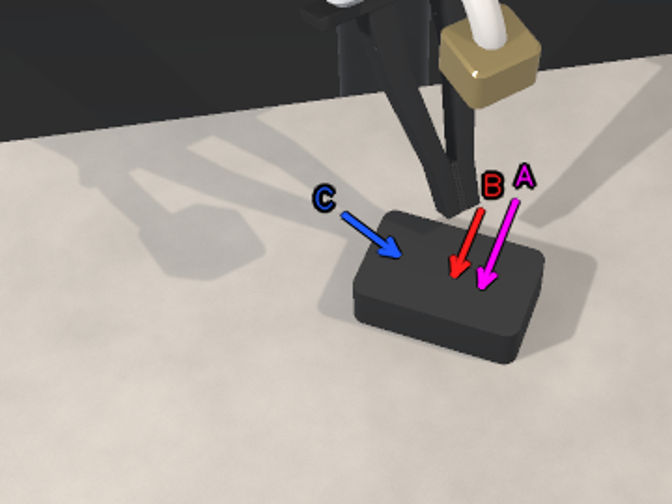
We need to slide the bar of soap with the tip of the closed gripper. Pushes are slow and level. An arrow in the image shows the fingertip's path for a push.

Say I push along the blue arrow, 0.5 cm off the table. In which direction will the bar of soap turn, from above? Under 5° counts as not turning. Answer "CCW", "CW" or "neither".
neither
